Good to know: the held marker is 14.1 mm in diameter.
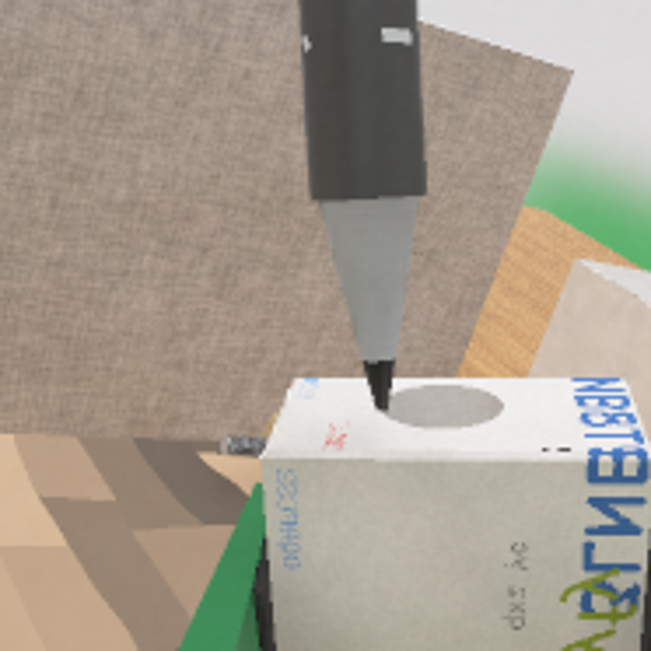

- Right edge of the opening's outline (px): (503,404)

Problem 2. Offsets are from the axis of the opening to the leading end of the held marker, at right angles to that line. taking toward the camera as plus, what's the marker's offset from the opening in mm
+7.4 mm

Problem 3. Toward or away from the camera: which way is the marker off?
Toward the camera
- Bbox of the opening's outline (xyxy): [380, 384, 503, 428]

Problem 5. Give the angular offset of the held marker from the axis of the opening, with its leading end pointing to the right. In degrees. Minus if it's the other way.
3
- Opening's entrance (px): (442,405)
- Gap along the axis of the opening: 2.3 mm
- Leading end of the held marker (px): (382,410)

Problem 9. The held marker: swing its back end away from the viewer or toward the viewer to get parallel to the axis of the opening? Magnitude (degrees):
Toward, 10°

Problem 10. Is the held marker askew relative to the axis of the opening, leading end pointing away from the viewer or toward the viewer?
Toward
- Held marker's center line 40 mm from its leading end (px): (361,78)
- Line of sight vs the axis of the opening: 69°
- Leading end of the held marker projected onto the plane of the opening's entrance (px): (382,428)
